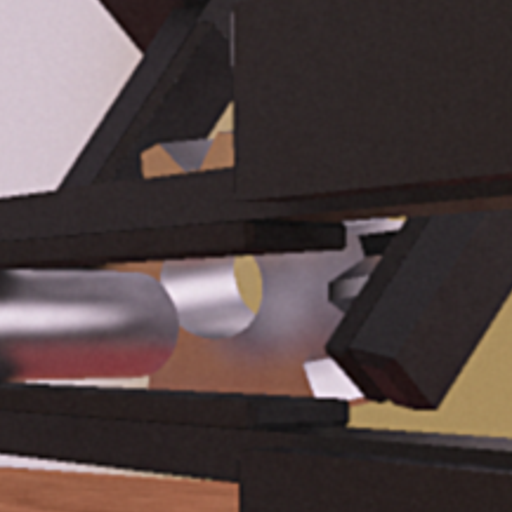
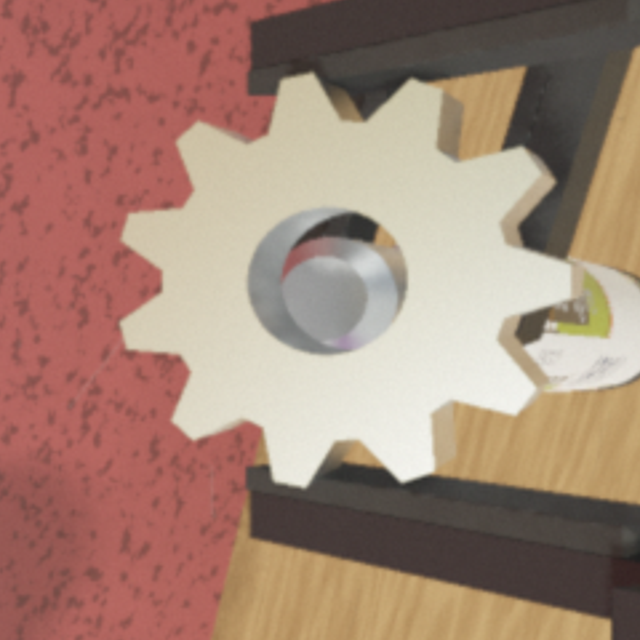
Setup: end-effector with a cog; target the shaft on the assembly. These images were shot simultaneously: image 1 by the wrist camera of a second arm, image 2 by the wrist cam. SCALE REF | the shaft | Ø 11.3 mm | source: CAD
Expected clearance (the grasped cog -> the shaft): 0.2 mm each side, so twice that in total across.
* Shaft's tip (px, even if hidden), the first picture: (144, 325)
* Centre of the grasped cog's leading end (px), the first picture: (209, 285)
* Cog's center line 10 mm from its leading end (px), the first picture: (272, 275)
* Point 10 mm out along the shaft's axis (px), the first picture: (212, 324)
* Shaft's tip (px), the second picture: (322, 299)
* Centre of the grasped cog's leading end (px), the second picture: (355, 280)
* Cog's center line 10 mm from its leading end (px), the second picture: (330, 281)
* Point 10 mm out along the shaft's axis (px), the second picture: (283, 295)
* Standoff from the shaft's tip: 6.7 mm
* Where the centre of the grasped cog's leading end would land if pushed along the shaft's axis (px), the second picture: (379, 284)
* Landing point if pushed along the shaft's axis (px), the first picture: (163, 284)
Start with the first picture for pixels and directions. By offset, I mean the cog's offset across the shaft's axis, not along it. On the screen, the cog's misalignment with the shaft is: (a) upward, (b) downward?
(a) upward
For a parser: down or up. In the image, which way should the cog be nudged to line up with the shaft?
down
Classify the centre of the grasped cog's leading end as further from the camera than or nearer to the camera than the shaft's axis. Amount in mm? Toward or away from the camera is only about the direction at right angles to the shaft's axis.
2.3 mm nearer
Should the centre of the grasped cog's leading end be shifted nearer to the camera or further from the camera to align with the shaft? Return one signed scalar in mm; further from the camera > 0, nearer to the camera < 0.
2.3
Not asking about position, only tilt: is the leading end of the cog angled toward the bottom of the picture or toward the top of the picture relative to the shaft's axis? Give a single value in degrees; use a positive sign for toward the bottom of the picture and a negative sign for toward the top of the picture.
7
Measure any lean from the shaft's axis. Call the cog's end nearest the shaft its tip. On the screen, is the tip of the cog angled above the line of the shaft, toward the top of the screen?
No
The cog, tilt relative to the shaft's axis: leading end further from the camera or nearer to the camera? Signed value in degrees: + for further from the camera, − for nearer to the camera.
-1
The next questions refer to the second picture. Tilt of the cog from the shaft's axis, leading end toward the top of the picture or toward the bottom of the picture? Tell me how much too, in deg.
2 degrees up
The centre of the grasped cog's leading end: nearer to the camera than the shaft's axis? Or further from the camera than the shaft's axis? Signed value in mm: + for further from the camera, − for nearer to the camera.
-4.5
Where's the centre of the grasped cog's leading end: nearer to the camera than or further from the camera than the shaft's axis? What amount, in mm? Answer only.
4.5 mm nearer
